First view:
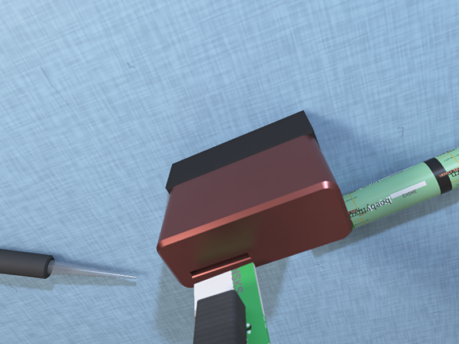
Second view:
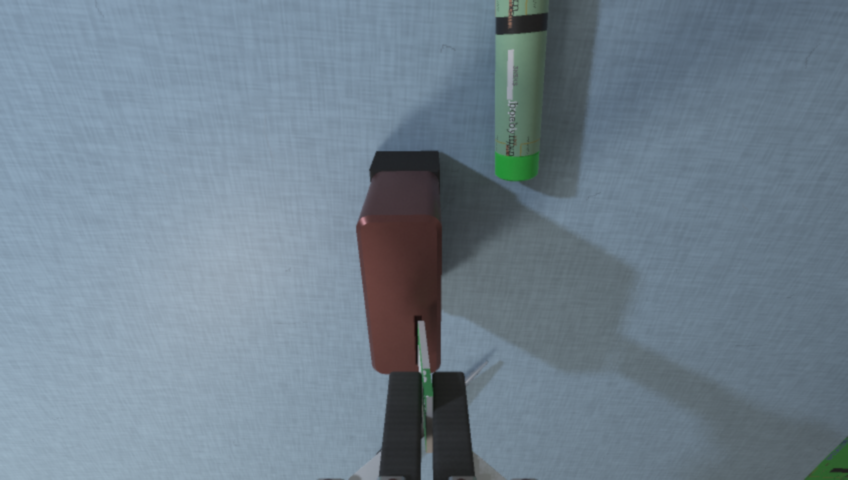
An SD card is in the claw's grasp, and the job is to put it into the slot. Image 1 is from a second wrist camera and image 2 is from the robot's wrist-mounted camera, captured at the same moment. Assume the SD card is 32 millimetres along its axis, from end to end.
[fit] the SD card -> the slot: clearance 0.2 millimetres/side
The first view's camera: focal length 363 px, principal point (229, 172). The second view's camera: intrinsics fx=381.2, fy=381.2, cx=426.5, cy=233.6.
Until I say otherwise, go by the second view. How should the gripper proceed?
Swing the SD card's back end 5° to the left and 4° away from the viewer, pivoting on its leading end. Move the SD card 0.9 mm to the left and 1.7 mm away from the viewer. Then push it straight in.
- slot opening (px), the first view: (219, 265)
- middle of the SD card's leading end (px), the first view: (224, 274)
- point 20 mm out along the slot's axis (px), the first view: (217, 308)
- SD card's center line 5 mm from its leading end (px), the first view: (225, 285)
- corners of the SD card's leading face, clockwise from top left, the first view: (194, 283), (252, 261), (254, 265), (196, 287)
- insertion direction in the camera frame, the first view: [0.00, -0.50, 0.87]
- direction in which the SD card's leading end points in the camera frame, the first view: [-0.09, -0.54, 0.84]
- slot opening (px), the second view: (418, 341)
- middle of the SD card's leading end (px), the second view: (421, 347)
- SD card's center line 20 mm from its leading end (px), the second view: (425, 392)
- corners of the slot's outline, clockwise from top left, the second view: (414, 316), (421, 316), (422, 364), (416, 364)
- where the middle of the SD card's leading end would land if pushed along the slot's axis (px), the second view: (421, 337)
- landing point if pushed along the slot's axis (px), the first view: (224, 265)
